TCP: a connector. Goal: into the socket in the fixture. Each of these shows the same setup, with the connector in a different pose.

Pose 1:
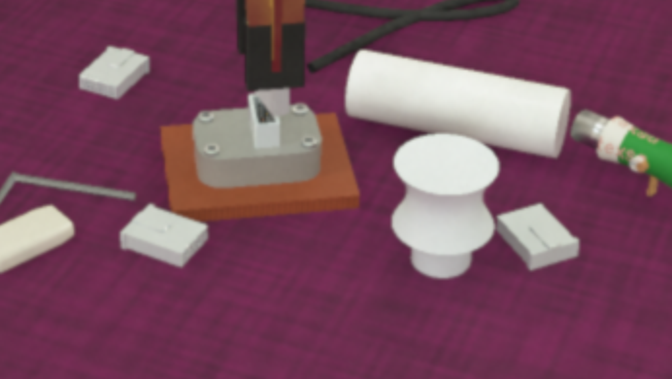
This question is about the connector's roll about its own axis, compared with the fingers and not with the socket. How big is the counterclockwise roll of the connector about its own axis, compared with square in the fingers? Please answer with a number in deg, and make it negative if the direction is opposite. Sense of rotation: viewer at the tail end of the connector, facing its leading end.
19.8
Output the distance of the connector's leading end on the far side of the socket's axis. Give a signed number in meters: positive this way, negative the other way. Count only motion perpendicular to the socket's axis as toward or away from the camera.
-0.0048
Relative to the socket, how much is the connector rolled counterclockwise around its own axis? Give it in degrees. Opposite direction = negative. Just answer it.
19.8
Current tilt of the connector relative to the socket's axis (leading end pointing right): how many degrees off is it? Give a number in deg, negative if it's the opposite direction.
-0.7
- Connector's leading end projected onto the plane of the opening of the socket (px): (270, 115)

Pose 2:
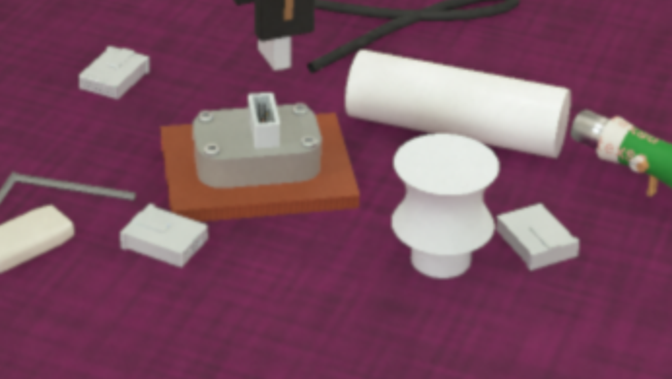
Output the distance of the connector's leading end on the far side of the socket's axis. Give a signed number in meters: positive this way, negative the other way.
0.0025
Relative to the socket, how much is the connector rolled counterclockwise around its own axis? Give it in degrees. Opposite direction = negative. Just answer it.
12.1
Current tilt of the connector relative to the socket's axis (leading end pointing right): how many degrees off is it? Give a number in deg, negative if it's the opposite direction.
0.4
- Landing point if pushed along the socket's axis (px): (274, 105)

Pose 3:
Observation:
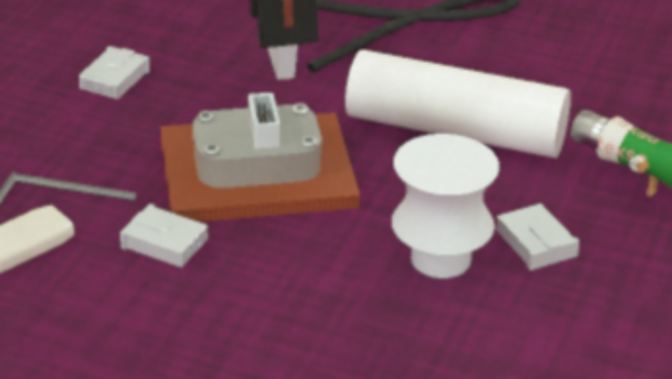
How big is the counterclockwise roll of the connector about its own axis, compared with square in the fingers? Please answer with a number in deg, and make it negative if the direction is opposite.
4.9
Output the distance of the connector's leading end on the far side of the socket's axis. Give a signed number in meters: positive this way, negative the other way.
0.0008
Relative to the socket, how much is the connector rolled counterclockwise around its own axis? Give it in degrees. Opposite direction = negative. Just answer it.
4.1
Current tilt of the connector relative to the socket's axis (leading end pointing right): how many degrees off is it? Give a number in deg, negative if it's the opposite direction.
-3.9
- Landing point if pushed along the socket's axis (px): (280, 107)

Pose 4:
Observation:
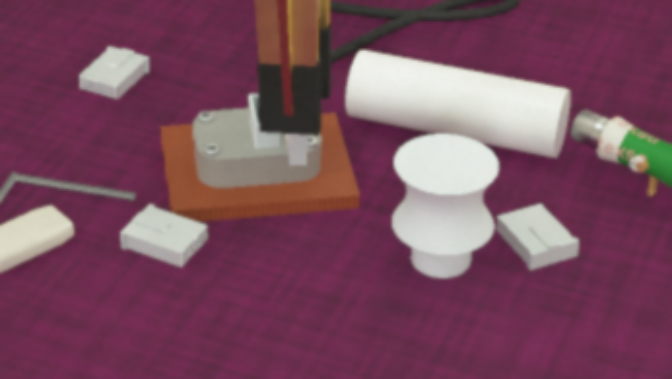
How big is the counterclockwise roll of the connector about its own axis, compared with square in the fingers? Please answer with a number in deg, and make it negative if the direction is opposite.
13.9
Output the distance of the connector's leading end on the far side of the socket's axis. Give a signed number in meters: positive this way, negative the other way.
-0.0310
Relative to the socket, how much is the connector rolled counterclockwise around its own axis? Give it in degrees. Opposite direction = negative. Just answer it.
-3.3
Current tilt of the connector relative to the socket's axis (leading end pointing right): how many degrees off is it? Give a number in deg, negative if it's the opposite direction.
-1.4
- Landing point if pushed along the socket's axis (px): (295, 154)

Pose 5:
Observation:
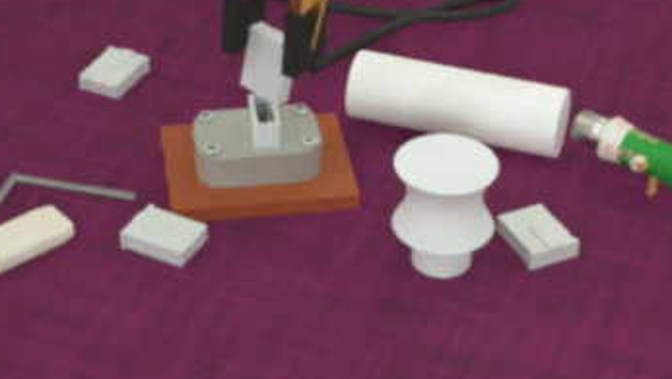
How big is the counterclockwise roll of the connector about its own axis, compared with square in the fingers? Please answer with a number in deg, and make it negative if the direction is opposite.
-8.2
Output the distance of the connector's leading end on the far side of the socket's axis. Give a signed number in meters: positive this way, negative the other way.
0.0001
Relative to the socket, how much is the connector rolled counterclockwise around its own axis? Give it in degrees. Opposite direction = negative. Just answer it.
42.1
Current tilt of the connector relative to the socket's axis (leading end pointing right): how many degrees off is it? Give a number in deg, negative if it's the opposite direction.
-10.0
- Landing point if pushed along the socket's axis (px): (263, 109)

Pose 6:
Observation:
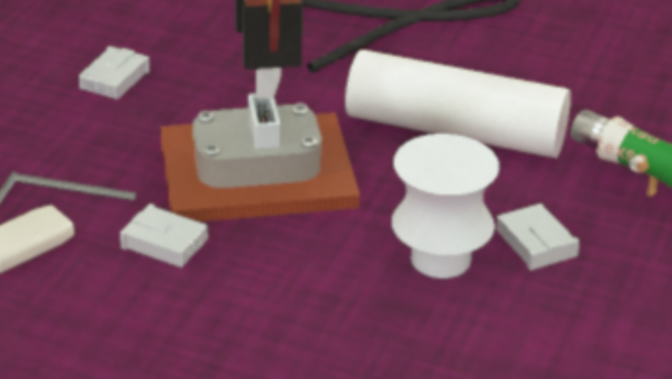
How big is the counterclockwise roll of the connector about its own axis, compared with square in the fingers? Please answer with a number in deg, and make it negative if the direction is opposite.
-17.3
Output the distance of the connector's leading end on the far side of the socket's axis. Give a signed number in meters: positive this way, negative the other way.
0.0027
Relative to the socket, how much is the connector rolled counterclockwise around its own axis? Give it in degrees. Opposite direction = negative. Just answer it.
-17.3
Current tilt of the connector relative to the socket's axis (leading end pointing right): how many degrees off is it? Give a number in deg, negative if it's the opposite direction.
0.1
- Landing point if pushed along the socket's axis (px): (268, 105)

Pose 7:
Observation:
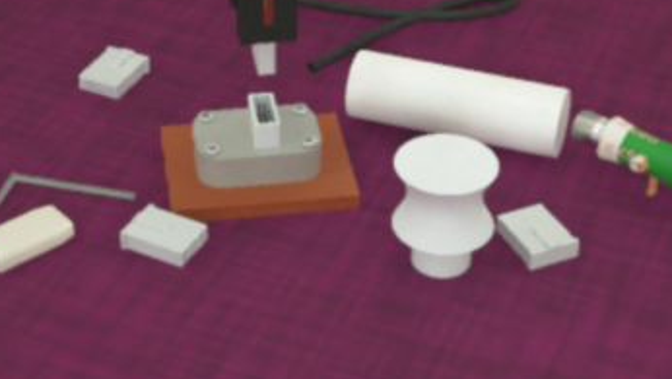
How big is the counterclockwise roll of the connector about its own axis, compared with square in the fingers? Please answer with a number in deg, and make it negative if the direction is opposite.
0.0
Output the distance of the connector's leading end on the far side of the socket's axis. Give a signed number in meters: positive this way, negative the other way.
0.0000
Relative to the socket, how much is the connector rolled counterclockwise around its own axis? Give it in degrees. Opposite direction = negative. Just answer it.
0.0
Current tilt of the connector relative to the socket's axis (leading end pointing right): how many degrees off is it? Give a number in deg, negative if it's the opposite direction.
0.0
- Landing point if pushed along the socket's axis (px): (263, 109)

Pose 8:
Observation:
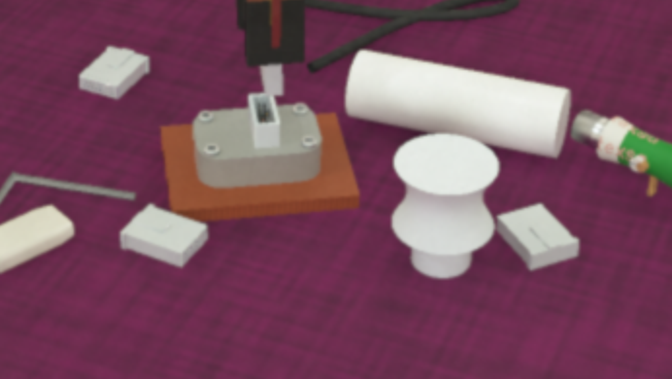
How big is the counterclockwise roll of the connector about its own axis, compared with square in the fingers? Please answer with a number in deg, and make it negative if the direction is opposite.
-1.8
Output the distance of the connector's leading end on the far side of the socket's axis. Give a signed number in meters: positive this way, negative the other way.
0.0002
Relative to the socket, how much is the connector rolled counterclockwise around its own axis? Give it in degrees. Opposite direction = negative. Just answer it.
-1.8
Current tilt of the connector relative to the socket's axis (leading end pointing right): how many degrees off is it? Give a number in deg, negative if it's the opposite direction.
0.6
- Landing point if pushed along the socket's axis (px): (271, 108)
